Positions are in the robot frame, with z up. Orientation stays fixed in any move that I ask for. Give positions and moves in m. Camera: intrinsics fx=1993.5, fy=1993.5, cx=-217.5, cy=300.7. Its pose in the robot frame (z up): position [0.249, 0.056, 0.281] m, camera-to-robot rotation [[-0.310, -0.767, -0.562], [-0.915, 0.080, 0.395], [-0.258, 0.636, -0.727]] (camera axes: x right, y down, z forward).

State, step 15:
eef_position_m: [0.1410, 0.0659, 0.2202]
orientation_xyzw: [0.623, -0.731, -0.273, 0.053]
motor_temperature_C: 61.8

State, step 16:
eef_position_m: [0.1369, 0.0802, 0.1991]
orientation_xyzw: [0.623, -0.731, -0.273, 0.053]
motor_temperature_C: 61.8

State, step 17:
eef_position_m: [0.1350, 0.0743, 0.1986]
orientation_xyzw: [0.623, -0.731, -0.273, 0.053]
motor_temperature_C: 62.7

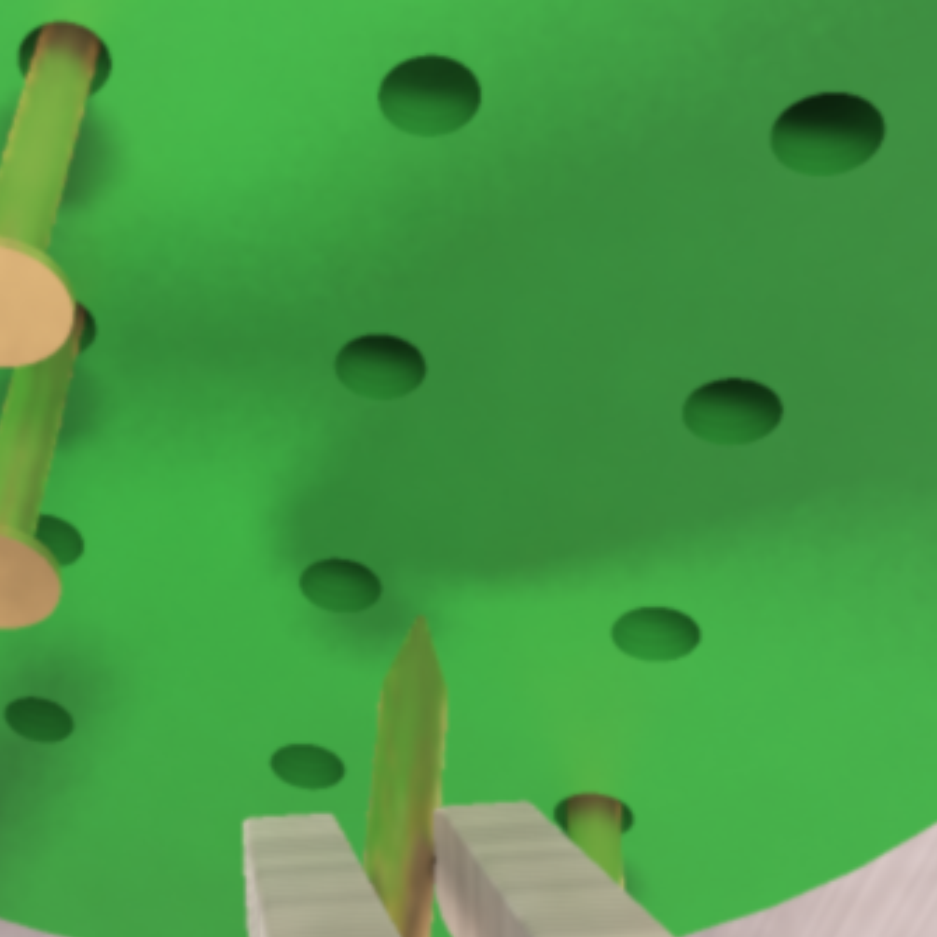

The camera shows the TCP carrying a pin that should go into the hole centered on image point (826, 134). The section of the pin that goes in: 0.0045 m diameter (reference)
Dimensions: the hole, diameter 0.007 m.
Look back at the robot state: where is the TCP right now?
[0.1350, 0.0743, 0.1986]
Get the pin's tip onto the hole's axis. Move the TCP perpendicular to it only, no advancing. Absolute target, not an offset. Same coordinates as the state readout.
[0.1607, 0.0451, 0.1986]
